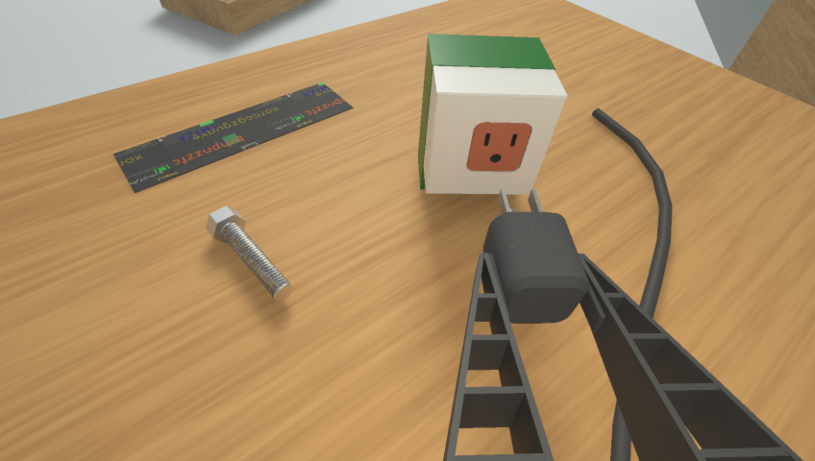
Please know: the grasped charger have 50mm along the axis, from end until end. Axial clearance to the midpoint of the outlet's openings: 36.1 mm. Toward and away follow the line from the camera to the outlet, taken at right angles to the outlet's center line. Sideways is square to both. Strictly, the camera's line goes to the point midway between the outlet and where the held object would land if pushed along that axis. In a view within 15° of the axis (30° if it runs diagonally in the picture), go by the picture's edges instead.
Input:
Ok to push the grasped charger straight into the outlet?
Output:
Yes. It's lined up and straight, so guide it straight in.

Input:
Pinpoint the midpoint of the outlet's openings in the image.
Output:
[498, 148]

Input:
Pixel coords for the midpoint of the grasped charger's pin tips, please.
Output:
[513, 202]

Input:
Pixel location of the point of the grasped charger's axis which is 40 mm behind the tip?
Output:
[535, 282]

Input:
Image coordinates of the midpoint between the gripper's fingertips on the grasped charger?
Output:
[529, 261]

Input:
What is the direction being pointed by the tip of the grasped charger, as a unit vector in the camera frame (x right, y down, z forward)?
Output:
[-0.03, -0.75, 0.66]

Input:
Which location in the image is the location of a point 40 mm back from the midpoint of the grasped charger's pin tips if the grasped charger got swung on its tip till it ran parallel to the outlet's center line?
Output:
[535, 282]

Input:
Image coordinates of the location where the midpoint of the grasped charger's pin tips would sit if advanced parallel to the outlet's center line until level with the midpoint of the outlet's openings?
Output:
[498, 148]

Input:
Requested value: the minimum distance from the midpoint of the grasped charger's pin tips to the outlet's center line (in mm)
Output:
0.3 mm
